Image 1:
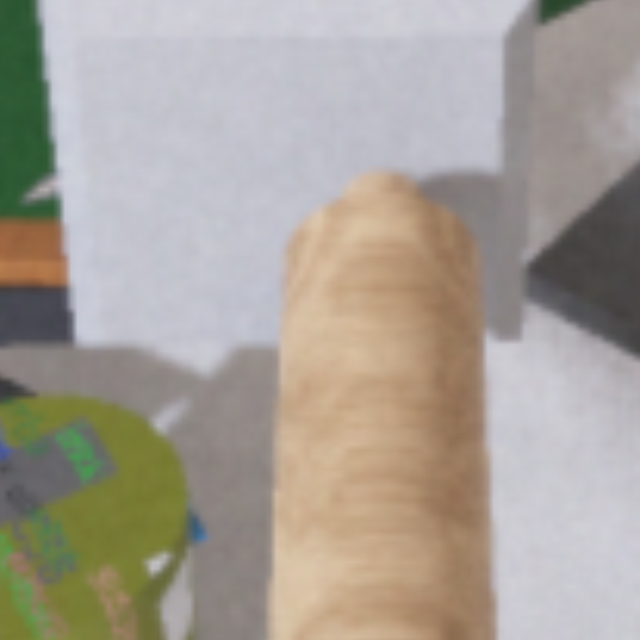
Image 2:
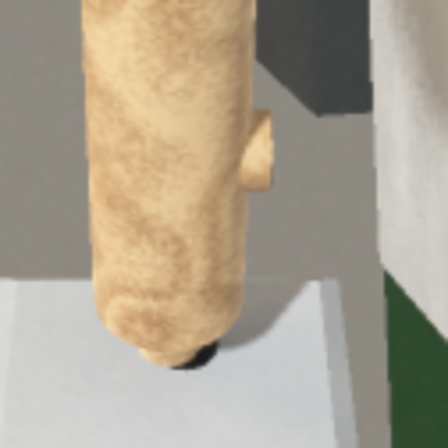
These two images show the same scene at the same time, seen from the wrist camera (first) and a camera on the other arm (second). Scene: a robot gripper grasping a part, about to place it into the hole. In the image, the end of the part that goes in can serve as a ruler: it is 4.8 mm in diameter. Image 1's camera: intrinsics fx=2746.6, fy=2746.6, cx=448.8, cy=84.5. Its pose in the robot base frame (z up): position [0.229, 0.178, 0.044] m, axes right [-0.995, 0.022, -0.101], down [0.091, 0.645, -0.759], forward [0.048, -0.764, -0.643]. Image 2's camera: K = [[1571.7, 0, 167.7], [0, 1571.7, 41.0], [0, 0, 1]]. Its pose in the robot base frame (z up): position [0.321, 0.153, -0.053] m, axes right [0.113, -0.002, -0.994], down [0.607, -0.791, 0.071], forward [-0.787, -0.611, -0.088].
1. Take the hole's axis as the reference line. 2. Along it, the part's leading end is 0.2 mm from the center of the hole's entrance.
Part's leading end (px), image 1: (381, 199)
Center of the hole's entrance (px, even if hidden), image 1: (382, 213)
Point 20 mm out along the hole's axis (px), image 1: (383, 475)
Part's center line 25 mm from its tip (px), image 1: (383, 535)
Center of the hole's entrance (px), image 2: (184, 344)
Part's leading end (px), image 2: (168, 343)
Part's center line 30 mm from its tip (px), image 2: (168, 29)
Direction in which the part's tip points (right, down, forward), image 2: [0.00, 0.79, 0.61]
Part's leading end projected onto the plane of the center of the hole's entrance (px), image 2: (168, 345)
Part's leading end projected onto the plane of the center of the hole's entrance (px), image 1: (381, 197)

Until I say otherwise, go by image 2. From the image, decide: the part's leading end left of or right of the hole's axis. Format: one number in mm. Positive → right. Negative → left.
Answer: -1

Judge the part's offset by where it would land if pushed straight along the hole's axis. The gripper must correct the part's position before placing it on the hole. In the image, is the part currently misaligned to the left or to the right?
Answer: To the left

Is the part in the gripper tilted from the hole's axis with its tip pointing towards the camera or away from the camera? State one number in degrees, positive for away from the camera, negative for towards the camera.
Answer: 0

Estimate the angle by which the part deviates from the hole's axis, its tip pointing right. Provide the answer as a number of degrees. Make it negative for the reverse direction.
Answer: 0
